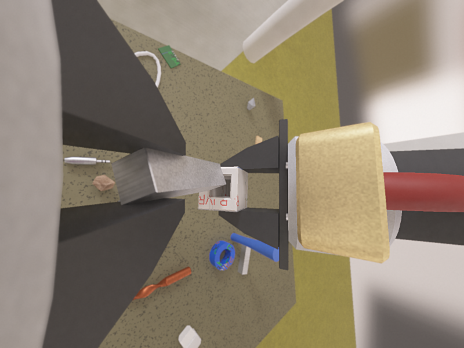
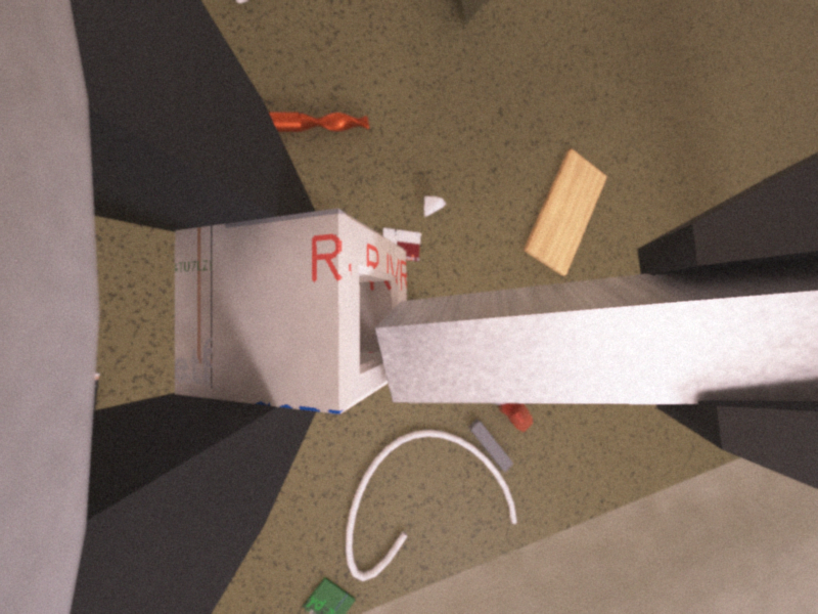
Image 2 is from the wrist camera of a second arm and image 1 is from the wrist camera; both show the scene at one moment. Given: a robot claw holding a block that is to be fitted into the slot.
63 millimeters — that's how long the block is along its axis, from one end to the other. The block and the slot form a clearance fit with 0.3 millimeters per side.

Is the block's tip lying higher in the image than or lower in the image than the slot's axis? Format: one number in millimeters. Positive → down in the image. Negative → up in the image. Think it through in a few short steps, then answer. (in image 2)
Tip at (395, 347), slot at (381, 317)
Gap along the axis ≈ 1.3 mm
Pushed straight in, it lands at (389, 347)
Its miss has a component of 29.6 px down in the image
Scale that way ≈ 5.22 px/mm
Offset = 29.6 / 5.22 = 5.7 mm
So: 5.7
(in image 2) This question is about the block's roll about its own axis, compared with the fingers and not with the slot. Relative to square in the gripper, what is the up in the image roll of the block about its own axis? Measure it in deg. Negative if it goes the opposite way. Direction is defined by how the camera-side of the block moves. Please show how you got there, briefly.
Across its tip, its midline runs from (388, 313) to (403, 379)
Square in the fingers, that would run from (392, 311) to (399, 384)
So it's rolled about 19° down in the image
So: -19
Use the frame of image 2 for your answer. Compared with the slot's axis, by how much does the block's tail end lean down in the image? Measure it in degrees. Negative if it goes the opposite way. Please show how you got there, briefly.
Tip at (395, 347)
50 mm back along its center line: (721, 328)
If it were straight, that would be at (723, 359)
The difference has a component of 31.2 px up in the image
At about 7.08 px/mm, that's 31.2 / 7.08 = 4.4 mm
Its tail end leans asin(4.4 / 50) = 5° that way, so its tip points down in the image
So: -5
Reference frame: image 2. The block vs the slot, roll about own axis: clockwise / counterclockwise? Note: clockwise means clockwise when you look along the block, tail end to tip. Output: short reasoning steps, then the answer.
Across its tip, its midline runs from (388, 313) to (403, 379)
Matched to the slot, that would run from (392, 311) to (399, 384)
So it's rolled about 19° counterclockwise
So: counterclockwise
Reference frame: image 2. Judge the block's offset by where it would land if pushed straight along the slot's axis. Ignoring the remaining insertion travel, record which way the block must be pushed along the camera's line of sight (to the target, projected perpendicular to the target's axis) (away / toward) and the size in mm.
Toward, 4.5 mm
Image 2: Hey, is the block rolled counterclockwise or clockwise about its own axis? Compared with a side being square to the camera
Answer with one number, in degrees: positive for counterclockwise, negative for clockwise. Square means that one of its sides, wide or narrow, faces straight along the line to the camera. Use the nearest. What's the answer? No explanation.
25
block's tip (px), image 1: (213, 177)
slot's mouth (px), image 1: (219, 186)
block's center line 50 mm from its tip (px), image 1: (162, 177)
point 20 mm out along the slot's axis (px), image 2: (493, 317)
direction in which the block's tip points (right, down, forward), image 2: [-0.95, 0.10, 0.31]
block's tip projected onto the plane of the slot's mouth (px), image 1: (214, 177)
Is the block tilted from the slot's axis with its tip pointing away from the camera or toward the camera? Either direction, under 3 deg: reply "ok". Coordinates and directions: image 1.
ok
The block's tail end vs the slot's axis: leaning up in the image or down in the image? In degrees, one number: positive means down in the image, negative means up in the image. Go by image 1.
5
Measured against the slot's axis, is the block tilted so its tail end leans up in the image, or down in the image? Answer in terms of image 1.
down
